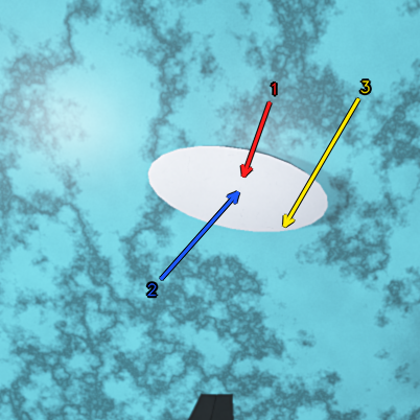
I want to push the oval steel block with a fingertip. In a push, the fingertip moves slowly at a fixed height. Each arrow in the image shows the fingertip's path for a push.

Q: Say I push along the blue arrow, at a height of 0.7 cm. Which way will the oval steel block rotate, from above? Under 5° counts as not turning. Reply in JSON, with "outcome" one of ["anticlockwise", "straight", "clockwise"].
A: {"outcome": "straight"}
